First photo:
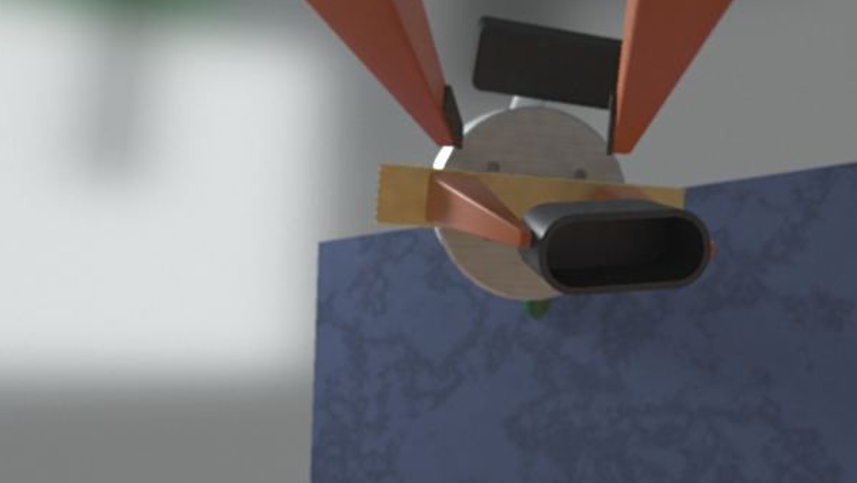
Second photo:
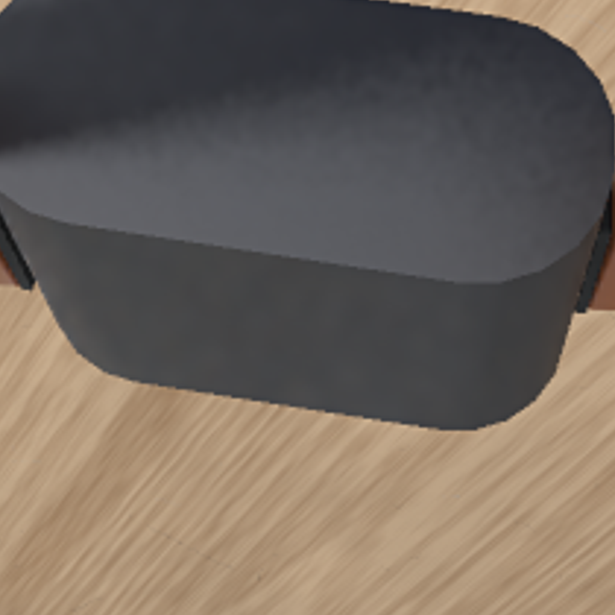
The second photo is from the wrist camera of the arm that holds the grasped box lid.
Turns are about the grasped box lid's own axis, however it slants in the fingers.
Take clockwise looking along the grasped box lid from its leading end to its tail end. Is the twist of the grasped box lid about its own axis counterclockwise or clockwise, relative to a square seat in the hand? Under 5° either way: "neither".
counterclockwise

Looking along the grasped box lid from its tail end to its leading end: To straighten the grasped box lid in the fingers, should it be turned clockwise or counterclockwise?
counterclockwise

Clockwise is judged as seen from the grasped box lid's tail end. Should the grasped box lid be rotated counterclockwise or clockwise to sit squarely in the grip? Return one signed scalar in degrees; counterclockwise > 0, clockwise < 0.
7

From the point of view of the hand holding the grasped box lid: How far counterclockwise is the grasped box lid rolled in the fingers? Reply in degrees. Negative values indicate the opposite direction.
-7
